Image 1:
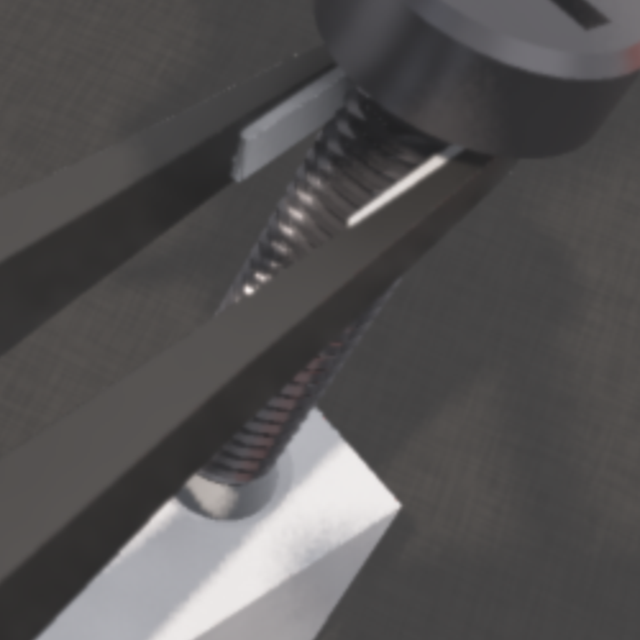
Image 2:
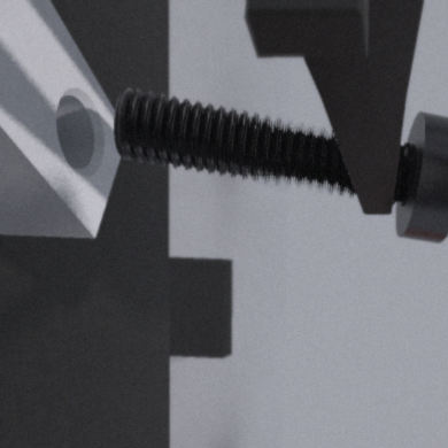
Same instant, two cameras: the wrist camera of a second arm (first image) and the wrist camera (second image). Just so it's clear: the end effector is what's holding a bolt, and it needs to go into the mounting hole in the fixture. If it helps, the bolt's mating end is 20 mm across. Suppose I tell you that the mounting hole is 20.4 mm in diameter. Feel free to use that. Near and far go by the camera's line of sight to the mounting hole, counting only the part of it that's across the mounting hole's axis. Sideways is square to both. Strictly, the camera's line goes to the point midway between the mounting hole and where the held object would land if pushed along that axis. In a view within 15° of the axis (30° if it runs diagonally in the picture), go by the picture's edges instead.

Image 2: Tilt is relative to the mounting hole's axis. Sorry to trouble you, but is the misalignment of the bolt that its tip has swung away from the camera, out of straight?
No
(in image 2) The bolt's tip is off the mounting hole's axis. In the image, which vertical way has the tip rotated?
Up
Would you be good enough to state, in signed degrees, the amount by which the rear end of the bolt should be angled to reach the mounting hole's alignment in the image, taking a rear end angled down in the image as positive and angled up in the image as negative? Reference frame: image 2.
-9°
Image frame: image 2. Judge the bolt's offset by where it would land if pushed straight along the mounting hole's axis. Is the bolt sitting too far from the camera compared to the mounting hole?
No
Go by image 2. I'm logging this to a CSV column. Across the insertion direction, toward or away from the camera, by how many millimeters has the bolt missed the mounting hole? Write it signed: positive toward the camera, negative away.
4
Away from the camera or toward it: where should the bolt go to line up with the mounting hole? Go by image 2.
Away from it
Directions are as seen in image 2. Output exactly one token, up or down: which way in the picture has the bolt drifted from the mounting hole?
up
